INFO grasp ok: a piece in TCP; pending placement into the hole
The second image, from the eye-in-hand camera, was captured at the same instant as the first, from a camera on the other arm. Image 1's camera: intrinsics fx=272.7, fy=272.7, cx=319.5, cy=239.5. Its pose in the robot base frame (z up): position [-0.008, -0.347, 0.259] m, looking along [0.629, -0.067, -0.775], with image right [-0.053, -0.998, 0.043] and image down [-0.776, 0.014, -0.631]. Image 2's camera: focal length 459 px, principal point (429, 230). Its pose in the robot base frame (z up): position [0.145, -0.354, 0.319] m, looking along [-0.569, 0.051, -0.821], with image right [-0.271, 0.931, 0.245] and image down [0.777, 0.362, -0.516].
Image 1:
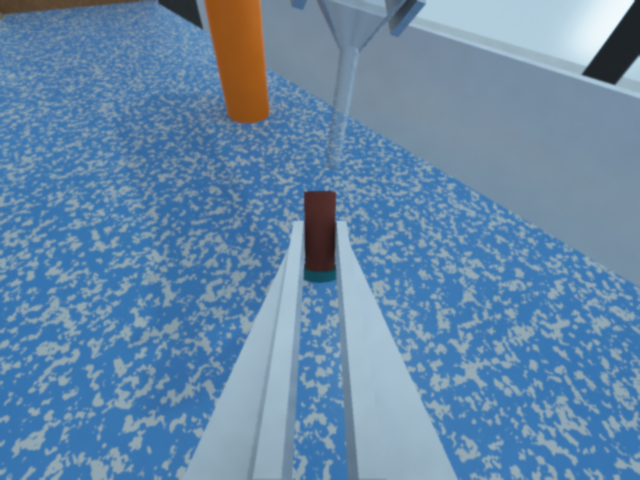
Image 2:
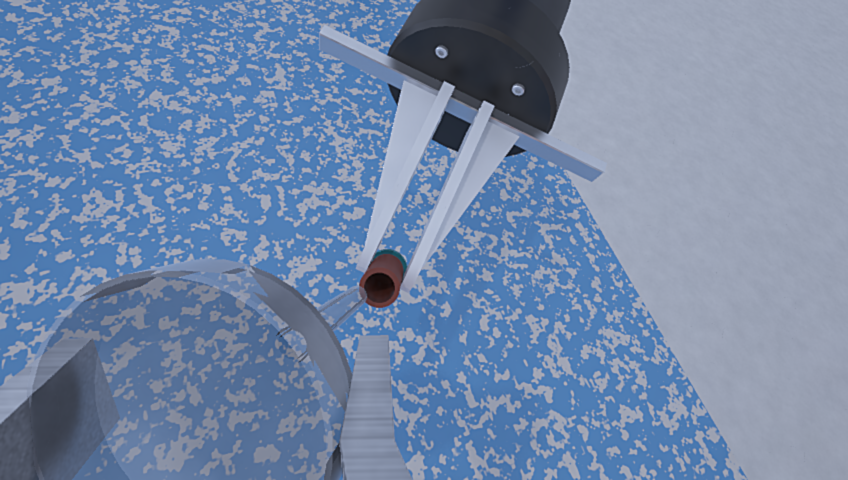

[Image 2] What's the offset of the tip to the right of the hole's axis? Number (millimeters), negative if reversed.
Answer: -5.9
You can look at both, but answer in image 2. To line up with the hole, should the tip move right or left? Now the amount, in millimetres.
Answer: right, 5.9 mm
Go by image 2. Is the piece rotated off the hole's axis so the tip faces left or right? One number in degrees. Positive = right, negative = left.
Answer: +9
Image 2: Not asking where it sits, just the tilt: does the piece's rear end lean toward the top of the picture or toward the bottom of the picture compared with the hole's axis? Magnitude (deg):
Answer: 0°
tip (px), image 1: (332, 168)
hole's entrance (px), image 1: (319, 191)
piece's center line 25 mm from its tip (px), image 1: (341, 105)
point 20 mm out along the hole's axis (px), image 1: (319, 141)
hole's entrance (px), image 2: (379, 287)
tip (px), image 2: (357, 295)
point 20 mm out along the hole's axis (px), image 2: (373, 302)
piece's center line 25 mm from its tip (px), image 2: (327, 318)
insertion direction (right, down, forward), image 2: [-0.02, -0.08, 1.00]
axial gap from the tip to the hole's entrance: 9.7 mm
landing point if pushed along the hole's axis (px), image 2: (361, 289)
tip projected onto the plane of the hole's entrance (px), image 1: (332, 191)
